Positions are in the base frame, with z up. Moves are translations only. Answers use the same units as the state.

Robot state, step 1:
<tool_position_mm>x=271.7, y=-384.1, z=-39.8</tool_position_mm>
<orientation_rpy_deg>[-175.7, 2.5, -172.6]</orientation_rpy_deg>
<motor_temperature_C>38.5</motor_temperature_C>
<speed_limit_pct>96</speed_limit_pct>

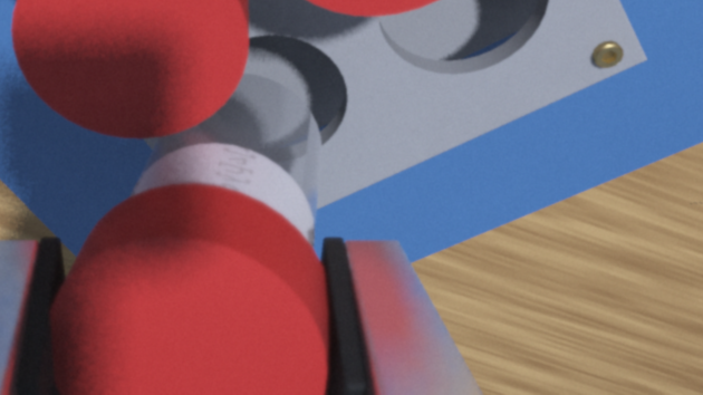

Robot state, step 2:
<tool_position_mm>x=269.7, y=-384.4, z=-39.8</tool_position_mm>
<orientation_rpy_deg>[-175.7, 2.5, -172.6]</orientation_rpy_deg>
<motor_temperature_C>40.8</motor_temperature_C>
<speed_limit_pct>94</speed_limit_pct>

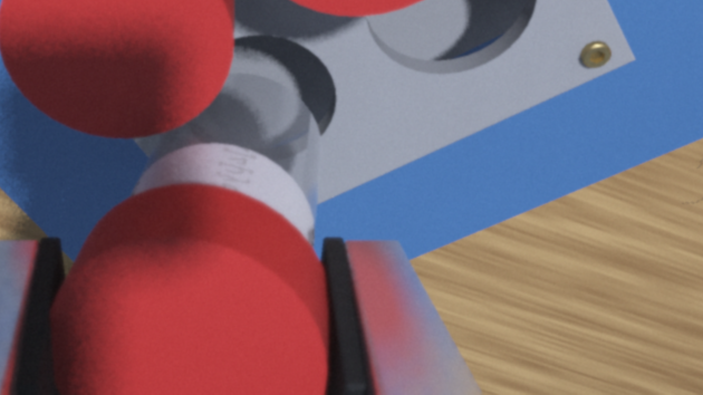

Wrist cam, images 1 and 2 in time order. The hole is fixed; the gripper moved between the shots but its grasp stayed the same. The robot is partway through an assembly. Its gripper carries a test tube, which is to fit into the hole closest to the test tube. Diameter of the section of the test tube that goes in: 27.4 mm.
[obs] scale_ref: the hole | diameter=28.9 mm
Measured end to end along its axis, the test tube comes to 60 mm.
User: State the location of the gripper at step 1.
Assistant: x=271.7, y=-384.1, z=-39.8

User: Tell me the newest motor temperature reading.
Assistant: 40.8 C
